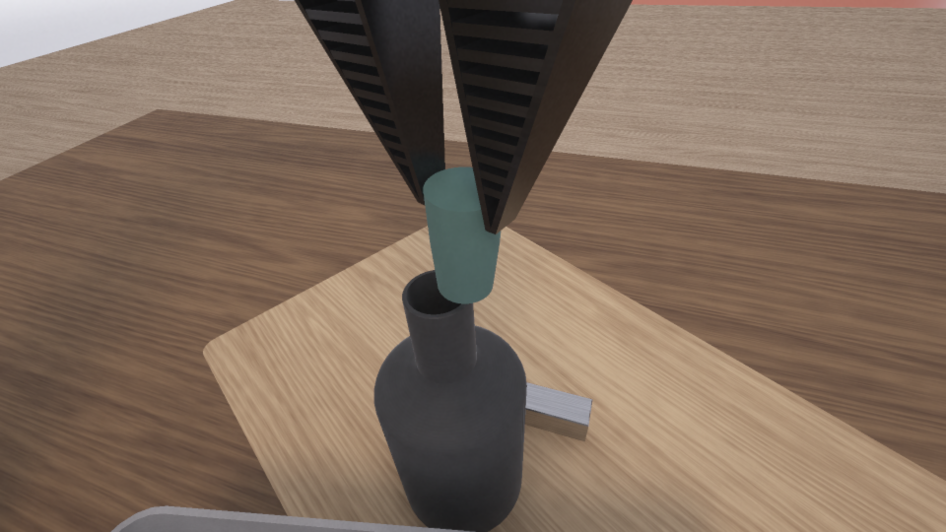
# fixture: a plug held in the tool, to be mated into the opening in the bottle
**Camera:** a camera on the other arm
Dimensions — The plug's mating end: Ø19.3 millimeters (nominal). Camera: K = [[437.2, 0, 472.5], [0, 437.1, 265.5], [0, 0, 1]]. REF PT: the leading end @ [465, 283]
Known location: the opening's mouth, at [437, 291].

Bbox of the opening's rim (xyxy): [406, 271, 467, 314]
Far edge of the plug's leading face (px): [462, 264]
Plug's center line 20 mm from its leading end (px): [464, 230]
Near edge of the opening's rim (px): [438, 314]
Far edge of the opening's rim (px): [435, 271]
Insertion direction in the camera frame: [0.05, 0.75, 0.65]
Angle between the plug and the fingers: 5.7°
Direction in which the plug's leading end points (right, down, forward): [0.00, 0.74, 0.68]
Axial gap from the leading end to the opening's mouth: 9 mm
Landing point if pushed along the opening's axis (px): [467, 303]
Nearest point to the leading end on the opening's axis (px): [434, 272]
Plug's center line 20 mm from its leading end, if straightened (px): [460, 229]
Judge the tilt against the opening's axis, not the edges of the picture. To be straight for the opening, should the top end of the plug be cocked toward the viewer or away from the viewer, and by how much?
Away from the viewer, 2.0°
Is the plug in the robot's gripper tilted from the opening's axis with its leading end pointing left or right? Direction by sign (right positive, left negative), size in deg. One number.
-2.8
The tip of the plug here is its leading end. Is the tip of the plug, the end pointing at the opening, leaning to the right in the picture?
No
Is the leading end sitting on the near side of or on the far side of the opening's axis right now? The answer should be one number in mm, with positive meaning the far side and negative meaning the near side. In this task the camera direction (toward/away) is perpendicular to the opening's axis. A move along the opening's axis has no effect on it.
-7
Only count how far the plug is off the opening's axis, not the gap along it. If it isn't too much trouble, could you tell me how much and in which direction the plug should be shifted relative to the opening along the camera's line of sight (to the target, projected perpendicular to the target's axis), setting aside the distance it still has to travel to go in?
7 mm away from the camera
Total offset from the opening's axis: 11 mm
